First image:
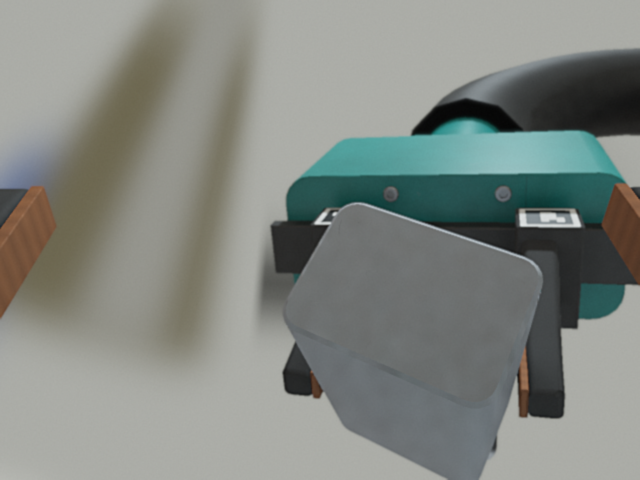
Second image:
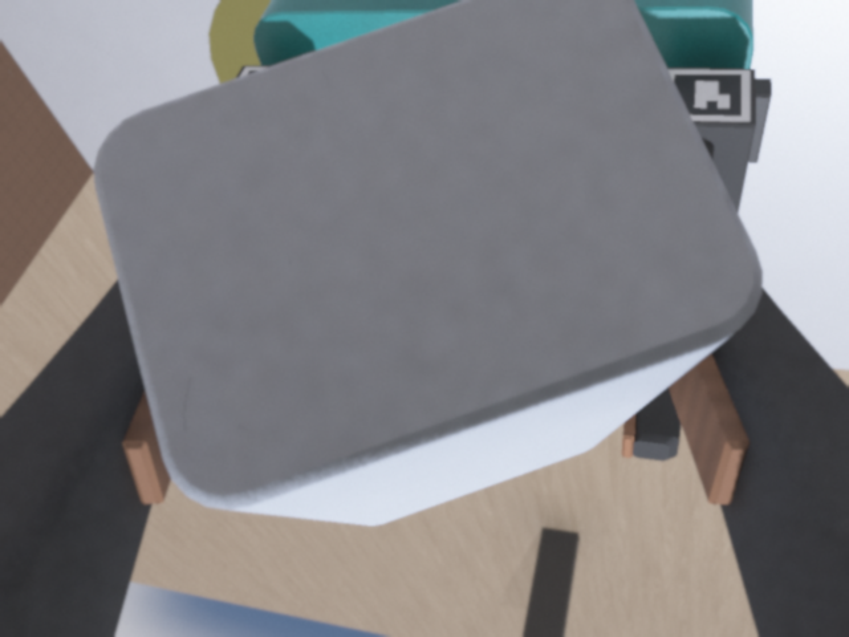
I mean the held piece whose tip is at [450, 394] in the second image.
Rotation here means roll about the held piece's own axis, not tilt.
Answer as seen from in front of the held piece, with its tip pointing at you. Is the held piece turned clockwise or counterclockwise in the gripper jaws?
clockwise
